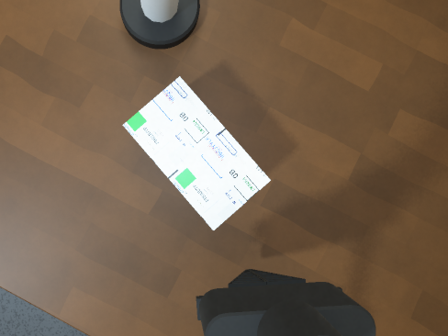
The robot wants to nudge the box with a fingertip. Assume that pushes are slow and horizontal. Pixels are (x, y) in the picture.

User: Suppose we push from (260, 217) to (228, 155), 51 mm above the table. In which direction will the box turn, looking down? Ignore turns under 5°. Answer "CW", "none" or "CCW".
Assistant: CCW

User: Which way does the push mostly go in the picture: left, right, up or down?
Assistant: up
